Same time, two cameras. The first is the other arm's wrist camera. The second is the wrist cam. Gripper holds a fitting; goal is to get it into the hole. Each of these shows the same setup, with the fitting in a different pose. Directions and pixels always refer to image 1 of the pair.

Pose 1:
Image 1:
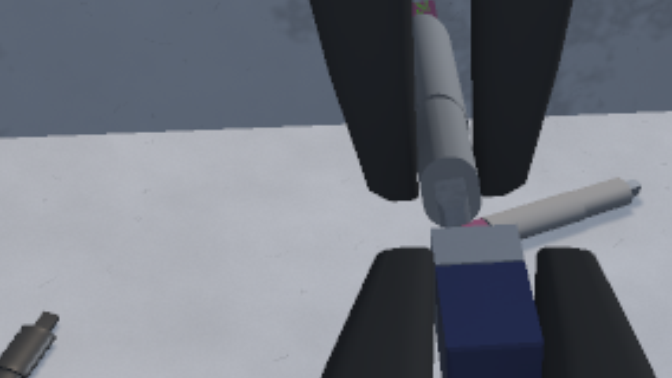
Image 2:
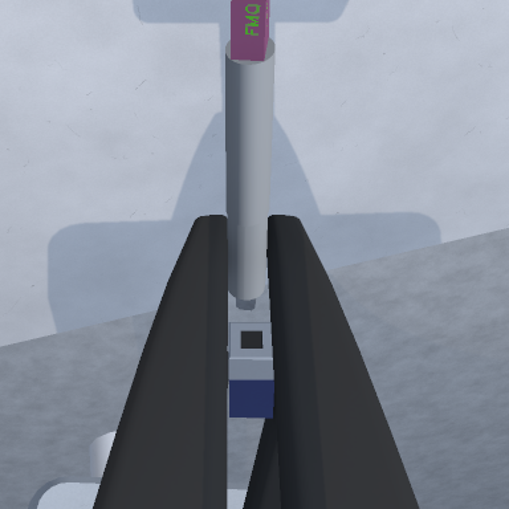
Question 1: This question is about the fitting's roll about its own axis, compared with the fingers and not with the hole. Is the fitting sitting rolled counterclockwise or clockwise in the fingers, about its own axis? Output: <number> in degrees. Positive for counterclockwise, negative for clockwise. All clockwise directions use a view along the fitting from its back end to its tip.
-7
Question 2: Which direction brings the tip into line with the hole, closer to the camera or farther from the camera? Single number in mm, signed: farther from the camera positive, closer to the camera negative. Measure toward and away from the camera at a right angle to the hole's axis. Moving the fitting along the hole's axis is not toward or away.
-0.4
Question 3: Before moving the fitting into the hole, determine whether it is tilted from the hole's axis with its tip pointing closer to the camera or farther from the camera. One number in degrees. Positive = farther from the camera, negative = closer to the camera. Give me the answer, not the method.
-5
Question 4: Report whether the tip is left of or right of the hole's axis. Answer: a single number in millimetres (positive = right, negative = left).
-1.3
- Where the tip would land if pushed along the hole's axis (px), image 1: (463, 264)
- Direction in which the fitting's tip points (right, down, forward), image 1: [0.08, 0.44, -0.90]

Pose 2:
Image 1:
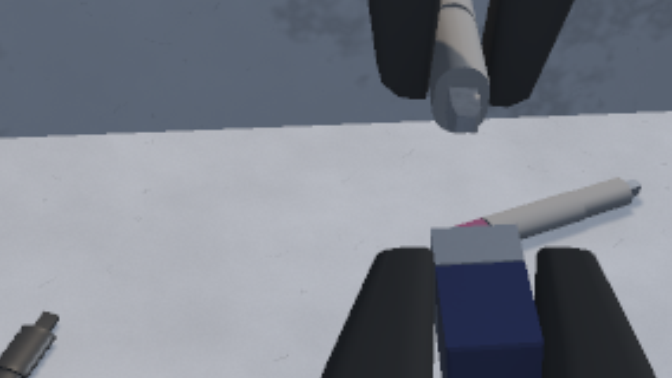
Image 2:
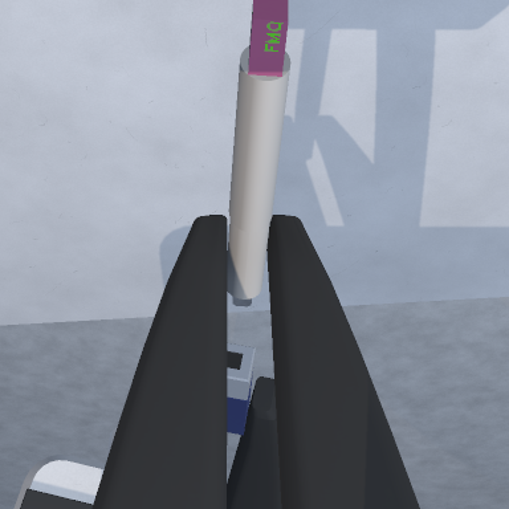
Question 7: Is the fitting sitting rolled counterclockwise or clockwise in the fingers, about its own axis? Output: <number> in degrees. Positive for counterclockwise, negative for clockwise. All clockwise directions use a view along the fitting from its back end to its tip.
-3
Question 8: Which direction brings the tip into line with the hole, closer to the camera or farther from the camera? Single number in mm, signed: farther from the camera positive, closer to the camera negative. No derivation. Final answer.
+3.8
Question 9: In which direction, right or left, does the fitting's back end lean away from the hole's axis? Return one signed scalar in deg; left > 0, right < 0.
0
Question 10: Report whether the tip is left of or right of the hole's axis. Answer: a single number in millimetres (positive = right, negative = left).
+2.2
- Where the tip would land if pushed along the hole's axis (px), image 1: (486, 231)
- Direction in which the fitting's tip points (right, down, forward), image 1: [0.08, 0.51, -0.85]

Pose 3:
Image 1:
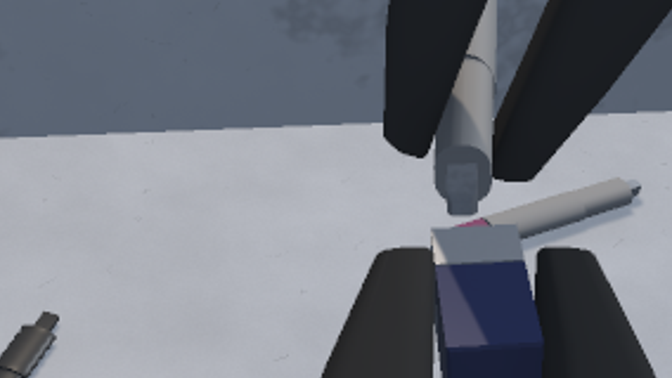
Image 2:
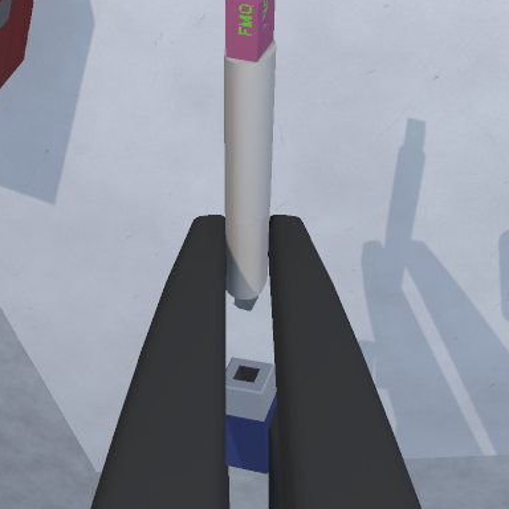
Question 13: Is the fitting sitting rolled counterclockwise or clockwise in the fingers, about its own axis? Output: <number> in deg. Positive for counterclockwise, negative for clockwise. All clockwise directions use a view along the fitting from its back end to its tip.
-21
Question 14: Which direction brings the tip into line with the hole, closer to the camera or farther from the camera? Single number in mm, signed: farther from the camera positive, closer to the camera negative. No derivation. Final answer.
-2.8
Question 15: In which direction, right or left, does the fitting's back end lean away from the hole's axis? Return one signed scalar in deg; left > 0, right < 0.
-8
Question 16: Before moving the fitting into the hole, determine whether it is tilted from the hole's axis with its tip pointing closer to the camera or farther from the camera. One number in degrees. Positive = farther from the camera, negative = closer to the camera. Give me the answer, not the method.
+8
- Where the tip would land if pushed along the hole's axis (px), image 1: (473, 279)
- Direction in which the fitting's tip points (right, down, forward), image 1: [-0.03, 0.64, -0.77]

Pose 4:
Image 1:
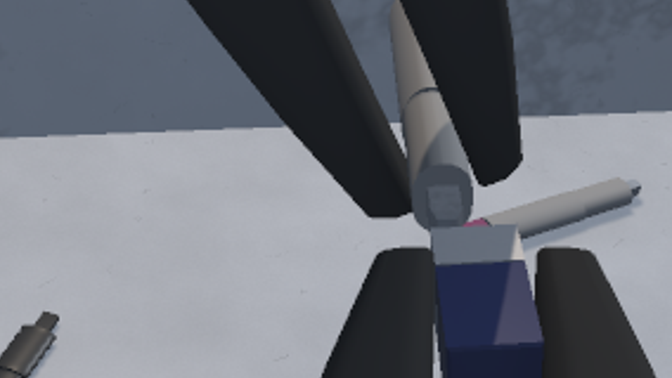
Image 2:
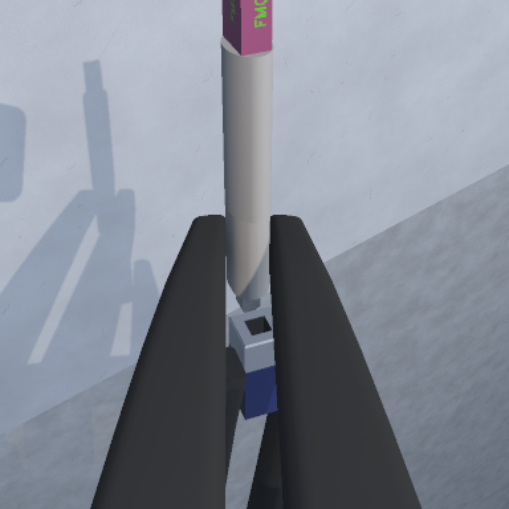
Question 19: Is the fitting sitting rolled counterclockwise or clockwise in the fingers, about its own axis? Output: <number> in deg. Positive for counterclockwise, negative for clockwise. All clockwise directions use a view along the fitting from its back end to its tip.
+21
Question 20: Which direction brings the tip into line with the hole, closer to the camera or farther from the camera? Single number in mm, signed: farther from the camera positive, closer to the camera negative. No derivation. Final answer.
+0.8
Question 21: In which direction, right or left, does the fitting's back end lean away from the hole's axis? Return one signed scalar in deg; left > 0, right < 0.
0
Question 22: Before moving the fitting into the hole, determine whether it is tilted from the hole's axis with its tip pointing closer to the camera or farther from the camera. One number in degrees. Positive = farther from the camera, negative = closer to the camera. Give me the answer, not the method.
0
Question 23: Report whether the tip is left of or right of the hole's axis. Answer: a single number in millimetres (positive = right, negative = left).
-2.5
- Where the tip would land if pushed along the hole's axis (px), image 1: (451, 258)
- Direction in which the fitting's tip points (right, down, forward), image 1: [0.09, 0.51, -0.85]

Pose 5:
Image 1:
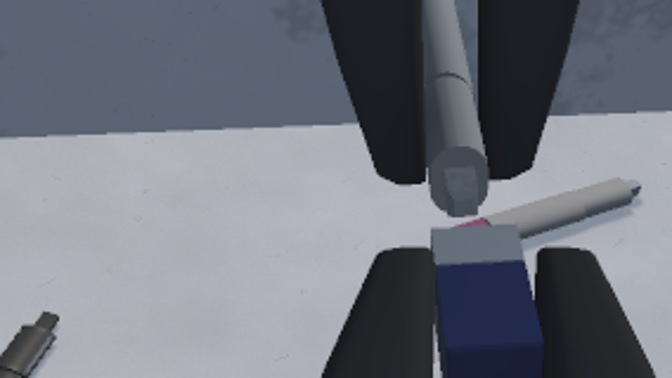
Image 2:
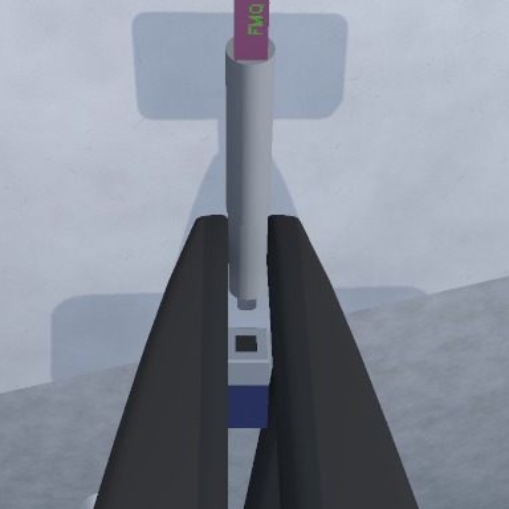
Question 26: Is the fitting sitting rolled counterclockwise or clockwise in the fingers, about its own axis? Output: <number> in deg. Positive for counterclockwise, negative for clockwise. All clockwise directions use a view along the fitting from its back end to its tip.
0
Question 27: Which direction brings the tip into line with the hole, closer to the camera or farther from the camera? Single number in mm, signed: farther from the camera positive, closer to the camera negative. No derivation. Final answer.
0.0
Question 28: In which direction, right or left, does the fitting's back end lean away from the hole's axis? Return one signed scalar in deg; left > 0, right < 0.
0
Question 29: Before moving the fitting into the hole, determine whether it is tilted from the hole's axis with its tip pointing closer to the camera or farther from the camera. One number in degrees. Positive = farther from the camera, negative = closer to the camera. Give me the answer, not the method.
0
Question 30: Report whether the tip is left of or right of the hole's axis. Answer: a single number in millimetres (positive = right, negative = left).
0.0
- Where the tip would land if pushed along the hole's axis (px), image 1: (473, 260)
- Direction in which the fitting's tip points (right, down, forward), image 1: [0.09, 0.51, -0.85]

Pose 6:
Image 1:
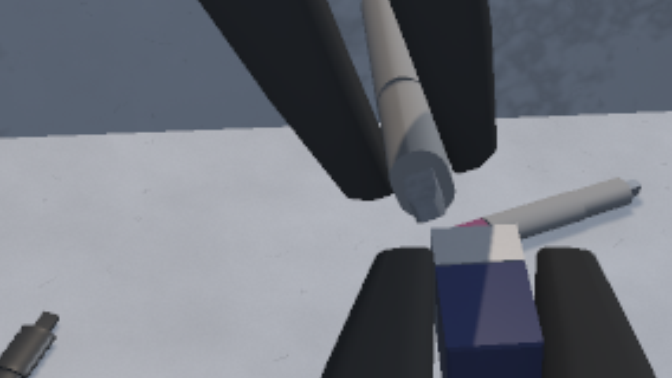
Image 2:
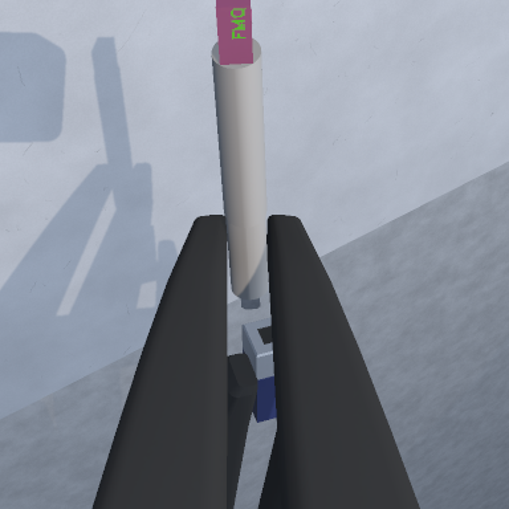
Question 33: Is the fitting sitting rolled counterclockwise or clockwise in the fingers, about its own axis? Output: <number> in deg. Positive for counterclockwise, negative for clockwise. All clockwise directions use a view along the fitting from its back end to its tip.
0
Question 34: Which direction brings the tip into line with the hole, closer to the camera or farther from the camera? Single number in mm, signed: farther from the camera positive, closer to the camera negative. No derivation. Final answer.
+0.7
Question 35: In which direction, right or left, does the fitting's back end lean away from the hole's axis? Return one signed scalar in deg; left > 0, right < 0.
+2
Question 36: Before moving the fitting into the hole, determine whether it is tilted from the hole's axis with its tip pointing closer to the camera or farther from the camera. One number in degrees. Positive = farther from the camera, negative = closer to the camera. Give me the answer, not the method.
0
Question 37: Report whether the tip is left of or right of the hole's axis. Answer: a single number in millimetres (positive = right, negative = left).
-4.6
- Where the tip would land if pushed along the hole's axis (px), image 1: (434, 261)
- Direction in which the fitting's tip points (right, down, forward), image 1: [0.12, 0.51, -0.85]
